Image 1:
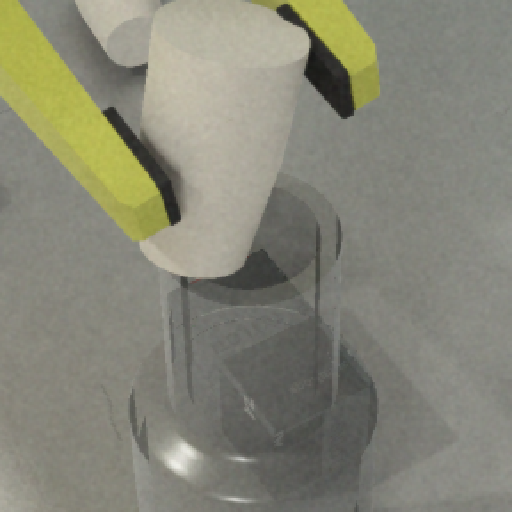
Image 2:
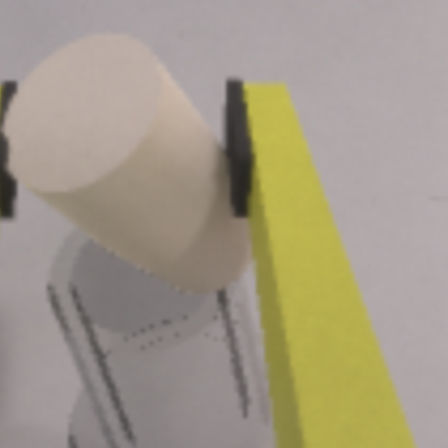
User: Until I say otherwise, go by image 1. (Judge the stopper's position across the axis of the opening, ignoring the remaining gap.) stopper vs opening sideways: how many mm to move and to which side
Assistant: 8.9 mm, right

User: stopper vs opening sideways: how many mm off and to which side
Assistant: 8.9 mm, left

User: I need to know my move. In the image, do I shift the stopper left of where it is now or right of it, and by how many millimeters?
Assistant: Right of it, 8.9 mm

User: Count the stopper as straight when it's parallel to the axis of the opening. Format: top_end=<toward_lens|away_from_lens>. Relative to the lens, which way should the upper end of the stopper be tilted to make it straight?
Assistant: top_end=toward_lens

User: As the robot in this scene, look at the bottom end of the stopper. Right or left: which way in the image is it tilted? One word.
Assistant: left

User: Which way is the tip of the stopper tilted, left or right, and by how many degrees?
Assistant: Left, 11 degrees

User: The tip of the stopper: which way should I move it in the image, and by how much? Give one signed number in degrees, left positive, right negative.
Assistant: -11°

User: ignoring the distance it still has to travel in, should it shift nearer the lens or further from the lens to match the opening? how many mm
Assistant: further from the lens, 5.9 mm
